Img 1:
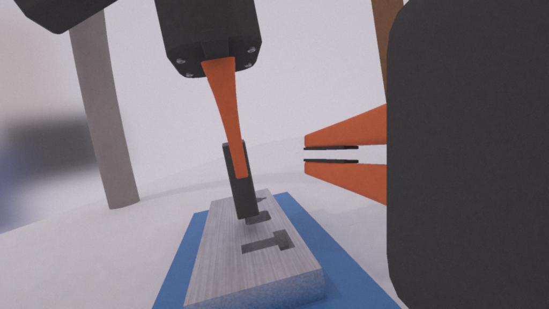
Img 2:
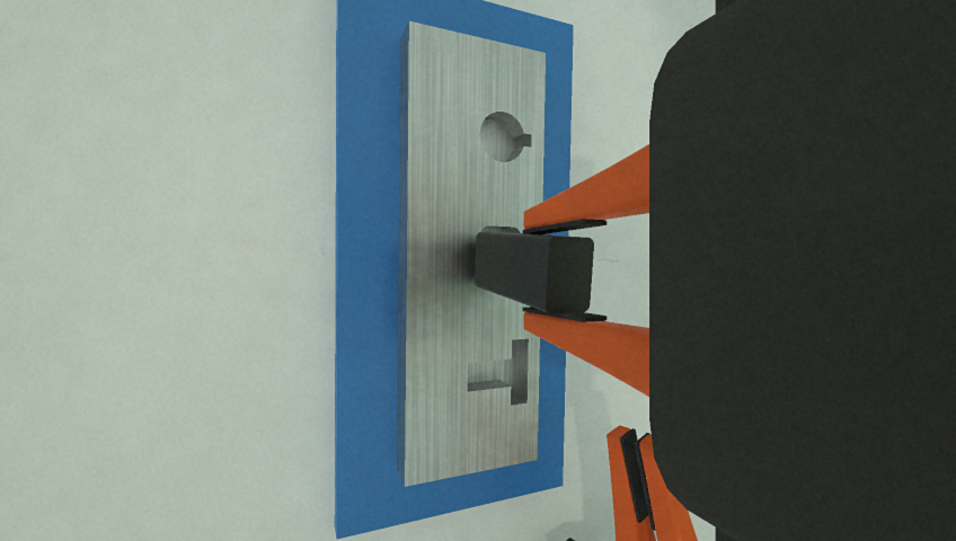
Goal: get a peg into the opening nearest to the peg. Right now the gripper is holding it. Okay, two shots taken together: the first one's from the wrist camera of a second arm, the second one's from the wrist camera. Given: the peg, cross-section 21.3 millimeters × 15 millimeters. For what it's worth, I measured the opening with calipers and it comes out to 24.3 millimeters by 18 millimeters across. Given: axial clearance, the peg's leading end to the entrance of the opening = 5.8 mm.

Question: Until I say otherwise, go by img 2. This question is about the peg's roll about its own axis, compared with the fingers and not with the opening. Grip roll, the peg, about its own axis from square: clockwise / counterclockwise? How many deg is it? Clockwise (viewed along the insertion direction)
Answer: 0°
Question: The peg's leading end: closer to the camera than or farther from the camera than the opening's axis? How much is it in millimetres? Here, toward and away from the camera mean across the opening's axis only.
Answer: 6.0 mm closer
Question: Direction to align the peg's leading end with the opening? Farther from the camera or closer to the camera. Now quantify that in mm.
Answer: 6.0 mm farther
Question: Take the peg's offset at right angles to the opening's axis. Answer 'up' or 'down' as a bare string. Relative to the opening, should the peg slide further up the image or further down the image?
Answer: up
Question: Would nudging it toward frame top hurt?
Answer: No
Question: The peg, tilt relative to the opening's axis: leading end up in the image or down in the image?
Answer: Up
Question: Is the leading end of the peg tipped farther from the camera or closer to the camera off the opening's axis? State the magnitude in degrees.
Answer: 0°
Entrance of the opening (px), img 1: x=257, y=217
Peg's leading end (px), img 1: x=247, y=212
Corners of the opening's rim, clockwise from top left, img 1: x=244, y=215, x=267, y=209, x=272, y=219, x=246, y=225
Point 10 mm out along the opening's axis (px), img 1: x=254, y=203
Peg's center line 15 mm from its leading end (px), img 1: x=243, y=191
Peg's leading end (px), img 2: x=493, y=259
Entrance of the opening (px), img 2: x=500, y=256
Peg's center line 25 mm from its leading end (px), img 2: x=525, y=266
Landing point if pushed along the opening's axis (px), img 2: x=487, y=259
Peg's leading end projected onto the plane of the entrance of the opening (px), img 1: x=249, y=219
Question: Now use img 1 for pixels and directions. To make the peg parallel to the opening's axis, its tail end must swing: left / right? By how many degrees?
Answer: 0°
